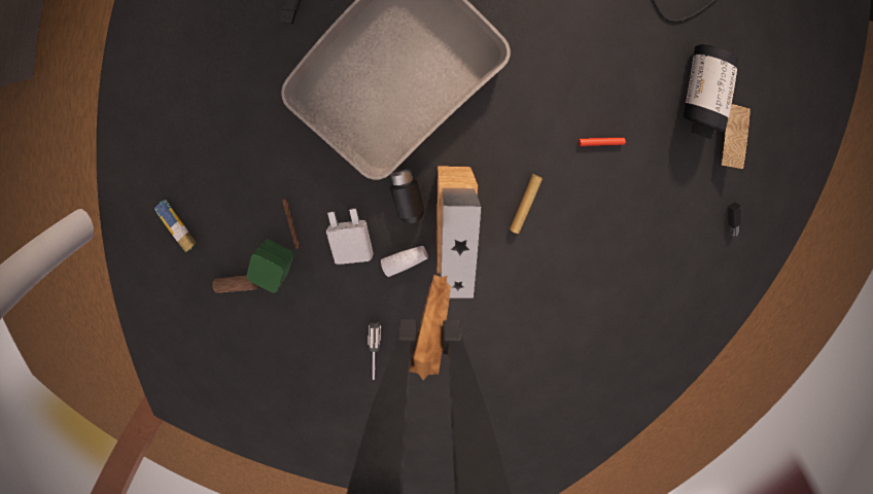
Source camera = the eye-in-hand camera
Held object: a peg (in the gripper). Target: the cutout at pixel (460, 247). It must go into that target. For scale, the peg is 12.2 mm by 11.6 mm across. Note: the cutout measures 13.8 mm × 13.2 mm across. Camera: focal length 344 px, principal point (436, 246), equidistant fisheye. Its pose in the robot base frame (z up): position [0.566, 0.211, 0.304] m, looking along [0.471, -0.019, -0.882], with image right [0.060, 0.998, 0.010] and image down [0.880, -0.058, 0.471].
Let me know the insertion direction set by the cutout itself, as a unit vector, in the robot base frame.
[0.00, 0.00, -1.00]
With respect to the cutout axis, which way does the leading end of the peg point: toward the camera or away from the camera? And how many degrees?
6° away
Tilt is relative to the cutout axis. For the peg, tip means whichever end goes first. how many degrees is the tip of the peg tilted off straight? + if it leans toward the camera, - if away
-6°
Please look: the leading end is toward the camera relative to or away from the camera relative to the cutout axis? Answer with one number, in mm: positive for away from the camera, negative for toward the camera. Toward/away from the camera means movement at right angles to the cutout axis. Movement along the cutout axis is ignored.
-2.5
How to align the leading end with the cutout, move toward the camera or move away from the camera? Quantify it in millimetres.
2.5 mm away
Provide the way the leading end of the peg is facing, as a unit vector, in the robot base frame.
[0.10, 0.11, -0.99]
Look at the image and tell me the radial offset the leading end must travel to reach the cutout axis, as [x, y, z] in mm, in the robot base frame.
[1.9, 14.6, 0.0]
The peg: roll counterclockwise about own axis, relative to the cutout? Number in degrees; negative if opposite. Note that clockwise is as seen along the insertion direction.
0
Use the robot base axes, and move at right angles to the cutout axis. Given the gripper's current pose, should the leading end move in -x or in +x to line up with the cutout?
+x
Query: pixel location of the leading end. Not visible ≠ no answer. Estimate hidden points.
(440, 282)
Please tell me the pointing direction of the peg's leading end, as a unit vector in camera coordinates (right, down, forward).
[0.10, -0.38, 0.92]
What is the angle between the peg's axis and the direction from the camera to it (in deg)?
29
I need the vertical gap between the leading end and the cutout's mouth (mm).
45.5
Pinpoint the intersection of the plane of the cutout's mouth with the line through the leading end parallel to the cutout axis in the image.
(439, 245)
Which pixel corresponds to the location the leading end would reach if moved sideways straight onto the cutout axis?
(465, 284)
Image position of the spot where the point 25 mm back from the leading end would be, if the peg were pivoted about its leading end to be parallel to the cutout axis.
(441, 309)
